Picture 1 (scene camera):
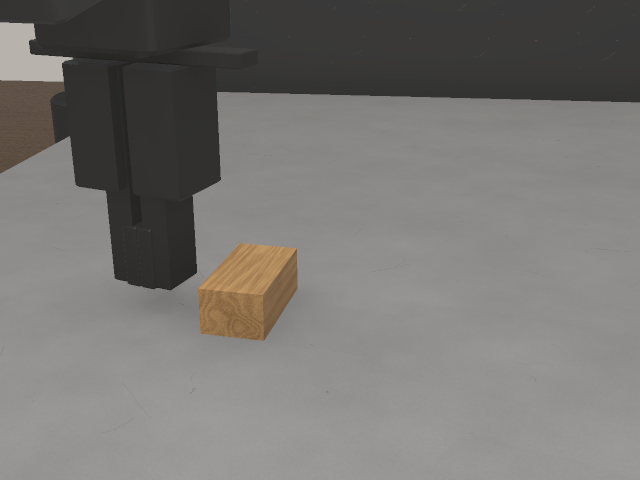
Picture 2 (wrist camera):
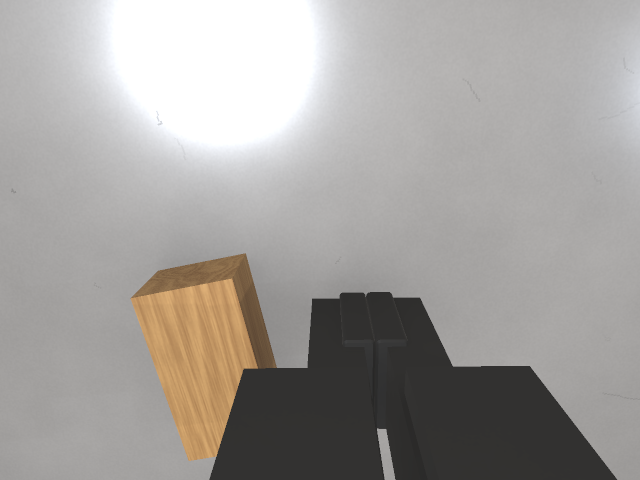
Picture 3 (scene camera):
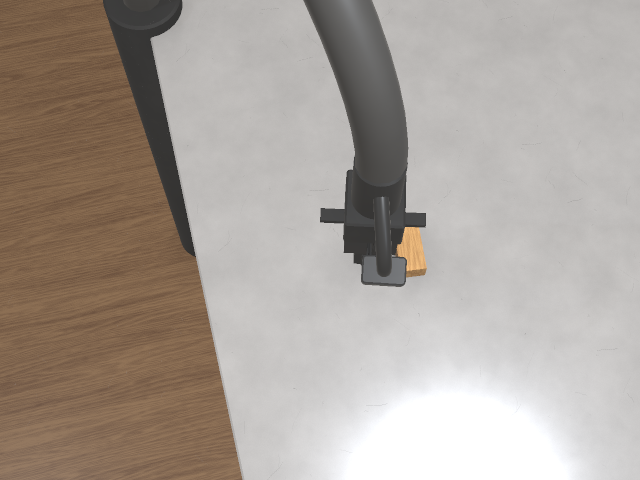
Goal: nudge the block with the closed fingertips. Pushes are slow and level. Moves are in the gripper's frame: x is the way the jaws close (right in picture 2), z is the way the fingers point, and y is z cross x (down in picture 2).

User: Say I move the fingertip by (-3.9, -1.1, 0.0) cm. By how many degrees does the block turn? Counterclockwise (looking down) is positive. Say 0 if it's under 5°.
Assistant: 40
